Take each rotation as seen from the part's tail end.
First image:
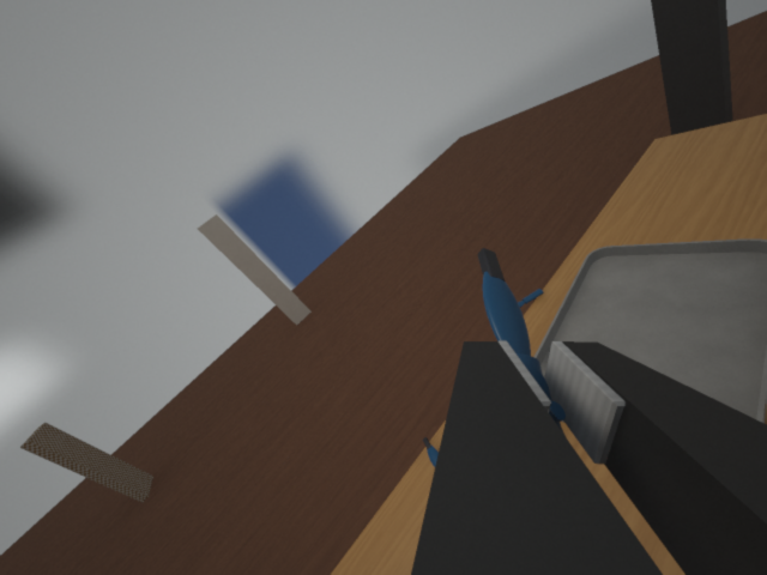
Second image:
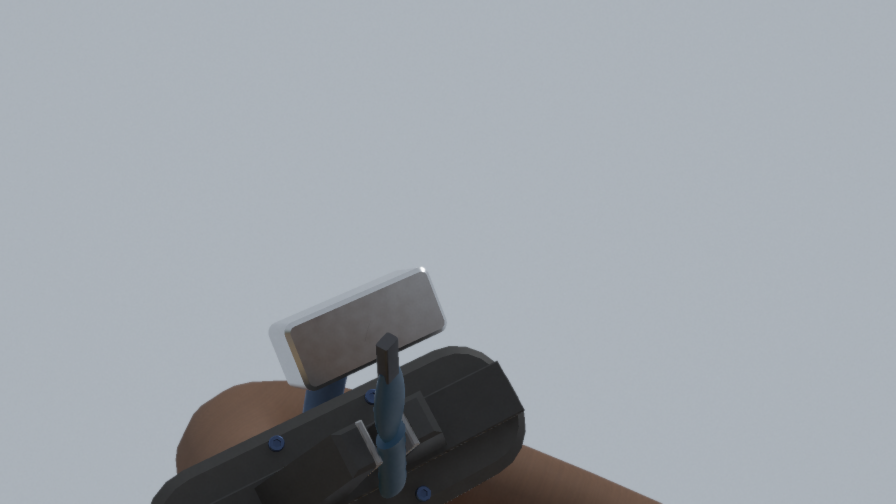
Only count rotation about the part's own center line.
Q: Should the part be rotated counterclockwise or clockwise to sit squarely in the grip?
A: Counterclockwise

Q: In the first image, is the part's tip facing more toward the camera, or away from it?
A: Away

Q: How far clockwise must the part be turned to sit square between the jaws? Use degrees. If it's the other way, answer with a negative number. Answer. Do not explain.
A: -22
